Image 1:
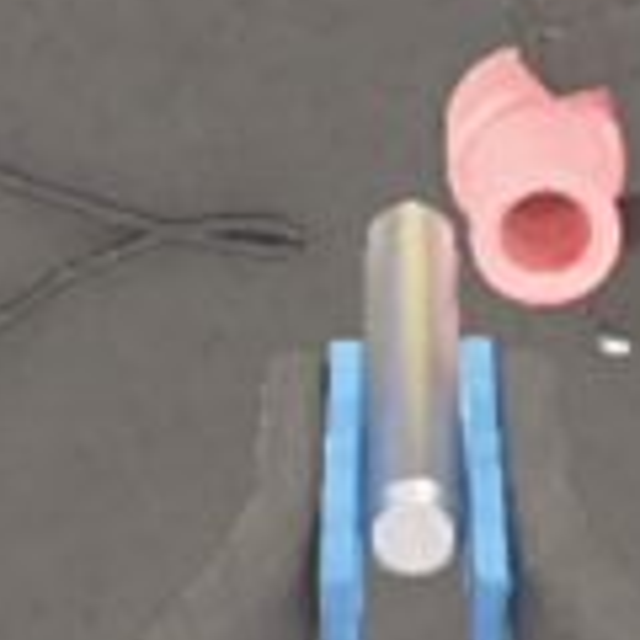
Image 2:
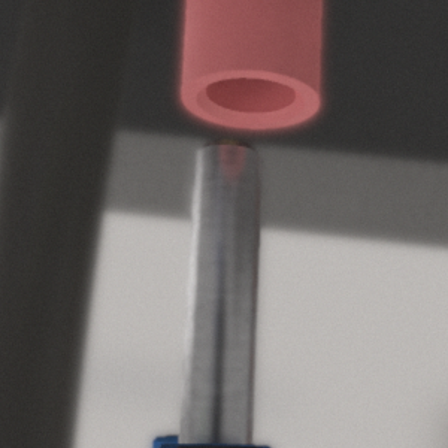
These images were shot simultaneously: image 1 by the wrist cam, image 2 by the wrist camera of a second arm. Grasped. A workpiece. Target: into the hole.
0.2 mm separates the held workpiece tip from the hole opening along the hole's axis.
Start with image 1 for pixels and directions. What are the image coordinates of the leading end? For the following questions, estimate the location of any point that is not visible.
[410, 238]
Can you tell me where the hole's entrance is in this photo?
[545, 237]
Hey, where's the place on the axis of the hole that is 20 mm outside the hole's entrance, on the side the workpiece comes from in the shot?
[561, 356]
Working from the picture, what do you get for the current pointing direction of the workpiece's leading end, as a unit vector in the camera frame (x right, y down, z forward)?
[0.00, -0.41, 0.91]
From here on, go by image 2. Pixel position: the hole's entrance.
[250, 102]
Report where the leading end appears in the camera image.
[229, 148]
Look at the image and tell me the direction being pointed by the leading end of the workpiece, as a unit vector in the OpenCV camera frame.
[0.03, -0.99, 0.16]
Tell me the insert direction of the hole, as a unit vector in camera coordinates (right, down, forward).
[0.03, -0.99, 0.16]
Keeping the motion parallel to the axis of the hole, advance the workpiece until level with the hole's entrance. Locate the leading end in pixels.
[229, 147]
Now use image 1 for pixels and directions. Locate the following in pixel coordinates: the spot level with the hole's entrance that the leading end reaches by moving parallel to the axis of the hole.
[410, 237]
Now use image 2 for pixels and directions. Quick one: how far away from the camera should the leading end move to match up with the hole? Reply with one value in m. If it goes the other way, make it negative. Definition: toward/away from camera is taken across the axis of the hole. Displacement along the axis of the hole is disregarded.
-0.0103
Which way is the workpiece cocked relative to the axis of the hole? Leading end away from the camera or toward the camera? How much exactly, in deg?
0°
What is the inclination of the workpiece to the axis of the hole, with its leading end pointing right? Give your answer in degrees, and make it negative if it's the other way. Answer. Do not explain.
0
